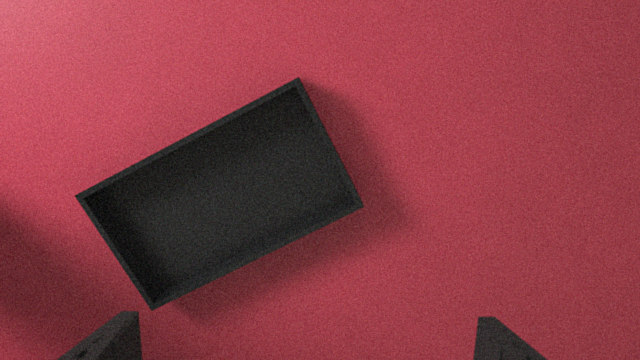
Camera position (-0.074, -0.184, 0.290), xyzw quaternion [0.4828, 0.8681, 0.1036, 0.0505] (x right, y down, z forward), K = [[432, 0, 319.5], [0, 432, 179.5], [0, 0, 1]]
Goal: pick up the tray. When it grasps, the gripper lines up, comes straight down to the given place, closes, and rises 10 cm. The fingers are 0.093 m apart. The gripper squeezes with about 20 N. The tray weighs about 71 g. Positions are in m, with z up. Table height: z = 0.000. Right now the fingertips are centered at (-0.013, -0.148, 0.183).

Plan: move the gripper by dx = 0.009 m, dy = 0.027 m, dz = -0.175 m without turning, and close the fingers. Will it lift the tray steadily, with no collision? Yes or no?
Yes

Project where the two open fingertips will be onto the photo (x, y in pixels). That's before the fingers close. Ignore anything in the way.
(270, 215) and (406, 218)

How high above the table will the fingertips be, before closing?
0.008 m

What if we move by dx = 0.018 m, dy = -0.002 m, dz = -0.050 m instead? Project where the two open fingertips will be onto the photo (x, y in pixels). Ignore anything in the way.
(165, 294) and (399, 298)

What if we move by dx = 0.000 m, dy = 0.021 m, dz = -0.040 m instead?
(234, 301) and (482, 305)

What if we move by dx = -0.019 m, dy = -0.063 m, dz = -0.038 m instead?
(40, 139) and (318, 145)

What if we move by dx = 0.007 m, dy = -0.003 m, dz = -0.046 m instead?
(171, 277) and (414, 281)
